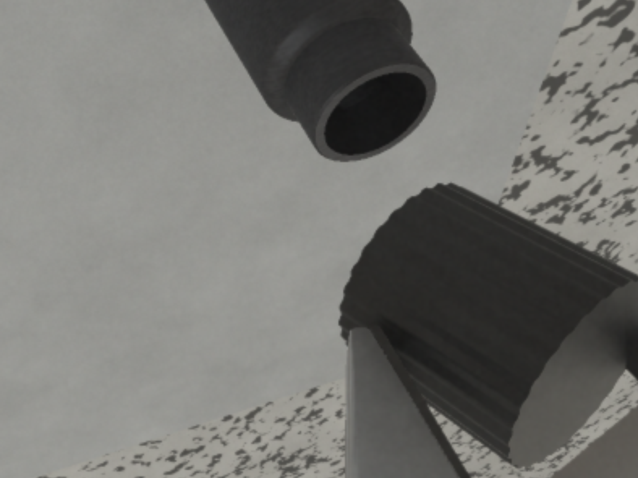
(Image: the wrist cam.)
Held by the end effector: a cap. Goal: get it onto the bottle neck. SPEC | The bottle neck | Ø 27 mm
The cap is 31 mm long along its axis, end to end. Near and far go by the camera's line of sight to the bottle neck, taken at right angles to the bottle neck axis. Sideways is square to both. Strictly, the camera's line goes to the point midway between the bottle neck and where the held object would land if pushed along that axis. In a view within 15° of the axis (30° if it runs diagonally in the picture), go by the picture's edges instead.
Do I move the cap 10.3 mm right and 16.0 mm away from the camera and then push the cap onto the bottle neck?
Not yet. Swing the cap's back end 24 degrees left, pivoting on its leading end. Then make that move, and guide it straight on.
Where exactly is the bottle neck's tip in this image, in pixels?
x=375, y=115
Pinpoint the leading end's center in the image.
x=407, y=270
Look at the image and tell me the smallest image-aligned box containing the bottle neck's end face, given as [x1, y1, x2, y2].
[315, 64, 435, 161]
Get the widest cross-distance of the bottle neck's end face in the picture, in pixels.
134 px
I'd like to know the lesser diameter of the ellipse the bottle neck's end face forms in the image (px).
76 px
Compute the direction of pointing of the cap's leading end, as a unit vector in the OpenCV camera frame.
[-0.56, -0.45, 0.69]
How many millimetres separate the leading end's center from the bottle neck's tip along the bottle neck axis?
41.9 mm
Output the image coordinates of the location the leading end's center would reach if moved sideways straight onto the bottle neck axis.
x=487, y=274
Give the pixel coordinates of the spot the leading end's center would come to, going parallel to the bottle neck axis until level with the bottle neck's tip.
x=301, y=104
